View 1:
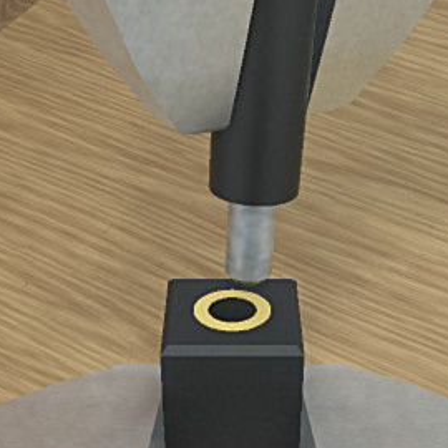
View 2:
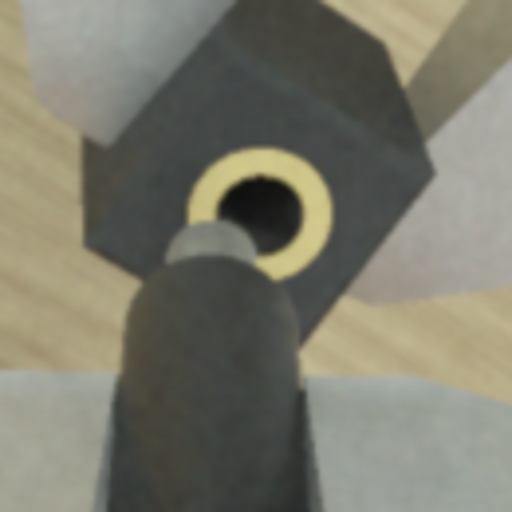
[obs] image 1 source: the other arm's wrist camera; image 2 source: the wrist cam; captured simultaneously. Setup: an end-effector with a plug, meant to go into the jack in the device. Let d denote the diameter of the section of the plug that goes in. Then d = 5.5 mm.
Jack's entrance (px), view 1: x=232, y=309
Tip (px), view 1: x=247, y=276
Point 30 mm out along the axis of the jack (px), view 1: x=232, y=47
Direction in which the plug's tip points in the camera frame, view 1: [-0.05, 0.83, 0.56]
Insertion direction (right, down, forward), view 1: [0.00, 0.81, 0.59]
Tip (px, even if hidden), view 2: x=212, y=255
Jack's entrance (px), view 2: x=259, y=216
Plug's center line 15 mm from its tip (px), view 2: x=210, y=365
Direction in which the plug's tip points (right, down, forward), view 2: [0.00, -0.47, 0.88]
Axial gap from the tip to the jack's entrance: 2.7 mm
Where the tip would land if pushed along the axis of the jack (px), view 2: x=209, y=237
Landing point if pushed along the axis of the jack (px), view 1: x=247, y=297
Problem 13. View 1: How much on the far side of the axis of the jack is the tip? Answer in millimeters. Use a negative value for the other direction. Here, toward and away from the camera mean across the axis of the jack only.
2.9
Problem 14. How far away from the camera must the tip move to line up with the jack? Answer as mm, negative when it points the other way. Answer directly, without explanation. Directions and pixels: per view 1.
-2.9
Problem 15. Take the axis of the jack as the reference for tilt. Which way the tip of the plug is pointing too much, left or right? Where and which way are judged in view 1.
It points too much to the left.
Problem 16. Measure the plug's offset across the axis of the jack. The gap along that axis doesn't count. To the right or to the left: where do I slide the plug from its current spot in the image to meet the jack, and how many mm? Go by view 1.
To the left, 1.8 mm
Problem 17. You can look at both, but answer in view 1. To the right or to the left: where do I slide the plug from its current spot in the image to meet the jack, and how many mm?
To the left, 1.8 mm
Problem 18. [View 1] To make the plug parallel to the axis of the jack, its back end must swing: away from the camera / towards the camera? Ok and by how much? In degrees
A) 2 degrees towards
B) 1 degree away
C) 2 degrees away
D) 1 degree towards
A
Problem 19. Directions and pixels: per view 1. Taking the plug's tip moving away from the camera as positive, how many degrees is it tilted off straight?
-2°
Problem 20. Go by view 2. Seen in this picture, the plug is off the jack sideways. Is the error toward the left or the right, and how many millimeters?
Toward the left, 3.3 mm
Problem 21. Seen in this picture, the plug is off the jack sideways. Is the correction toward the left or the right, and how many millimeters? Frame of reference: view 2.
Toward the right, 3.3 mm
